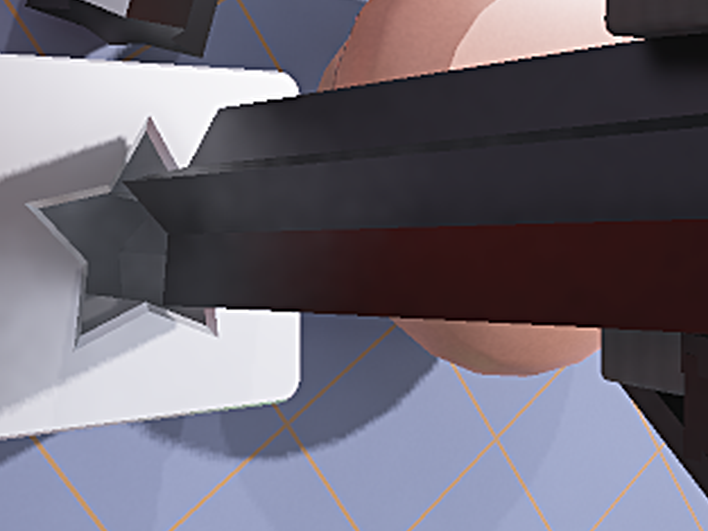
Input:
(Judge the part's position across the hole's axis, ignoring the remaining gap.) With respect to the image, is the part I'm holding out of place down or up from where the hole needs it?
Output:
up

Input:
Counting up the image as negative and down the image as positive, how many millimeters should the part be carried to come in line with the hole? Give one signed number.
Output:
+3.3 mm

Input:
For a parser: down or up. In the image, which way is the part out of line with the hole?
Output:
up

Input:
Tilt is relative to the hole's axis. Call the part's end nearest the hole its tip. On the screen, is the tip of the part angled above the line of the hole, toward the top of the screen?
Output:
No

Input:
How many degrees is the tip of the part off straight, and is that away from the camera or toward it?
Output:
2°, toward the camera

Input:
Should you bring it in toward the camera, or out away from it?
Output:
In toward the camera

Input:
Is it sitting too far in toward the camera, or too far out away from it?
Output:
Too far out away from it

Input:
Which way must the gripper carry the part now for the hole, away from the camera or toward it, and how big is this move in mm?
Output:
Toward the camera, 4.7 mm.
